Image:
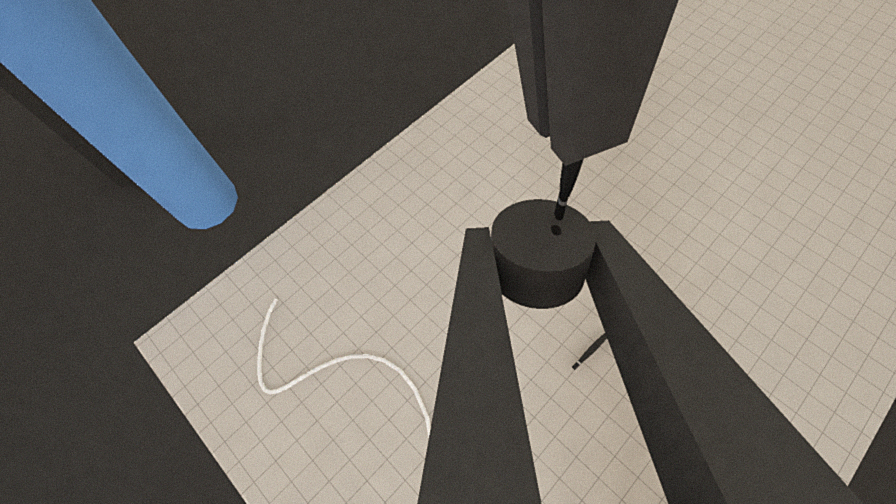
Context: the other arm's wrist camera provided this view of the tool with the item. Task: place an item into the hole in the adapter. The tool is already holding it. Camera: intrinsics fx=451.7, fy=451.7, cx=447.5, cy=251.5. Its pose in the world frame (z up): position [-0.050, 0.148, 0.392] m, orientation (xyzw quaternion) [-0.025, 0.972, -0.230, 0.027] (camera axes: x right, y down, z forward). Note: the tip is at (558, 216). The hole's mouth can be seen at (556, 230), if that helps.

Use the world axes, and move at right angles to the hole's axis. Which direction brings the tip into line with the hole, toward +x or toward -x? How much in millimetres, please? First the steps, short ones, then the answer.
Move to the right ≈ 0.1 mm, along [-0.98, 0.20, 0.08]
Move further from the camera ≈ -4.7 mm, along [-0.22, -0.94, -0.27]
x: 0.1 × -0.98 + -4.7 × -0.22 = 0.9 mm
Answer: 0.9 mm +x
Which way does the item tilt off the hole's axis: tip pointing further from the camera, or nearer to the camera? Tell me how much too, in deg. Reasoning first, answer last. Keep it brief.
Tip at (558, 216)
10 mm back along its center line: (564, 190)
If it were straight, that would be at (563, 189)
The difference has a component of 0.9 px nearer to the camera
At about 2.27 px/mm, that's 0.9 / 2.27 = 0.4 mm
Its rear end leans asin(0.4 / 10) = 2° that way, so its tip points further from the camera
Answer: 2° further
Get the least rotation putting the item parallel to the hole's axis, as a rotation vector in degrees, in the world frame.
[3, 2, 0]
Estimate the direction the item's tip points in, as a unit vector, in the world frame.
[0.01, 0.24, -0.97]
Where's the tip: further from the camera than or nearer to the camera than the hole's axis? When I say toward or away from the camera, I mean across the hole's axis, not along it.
further
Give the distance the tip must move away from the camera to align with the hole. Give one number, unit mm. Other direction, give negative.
-4.7
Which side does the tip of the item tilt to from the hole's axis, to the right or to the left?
left
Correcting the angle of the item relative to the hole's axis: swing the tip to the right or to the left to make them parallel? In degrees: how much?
2° right
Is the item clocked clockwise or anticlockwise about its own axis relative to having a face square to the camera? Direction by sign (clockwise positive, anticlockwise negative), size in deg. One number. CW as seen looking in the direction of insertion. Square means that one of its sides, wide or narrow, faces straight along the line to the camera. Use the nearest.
-23
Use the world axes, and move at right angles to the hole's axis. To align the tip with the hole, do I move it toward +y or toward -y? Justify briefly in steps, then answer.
Move to the right ≈ 0.1 mm, along [-0.98, 0.20, 0.08]
Move further from the camera ≈ -4.7 mm, along [-0.22, -0.94, -0.27]
y: 0.1 × 0.2 + -4.7 × -0.94 = 4.4 mm
Answer: +y
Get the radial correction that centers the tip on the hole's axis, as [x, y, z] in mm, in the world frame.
[0.9, 4.4, 1.3]
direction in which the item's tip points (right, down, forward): [0.01, 0.65, 0.76]
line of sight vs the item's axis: 46°
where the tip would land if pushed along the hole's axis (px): (557, 219)
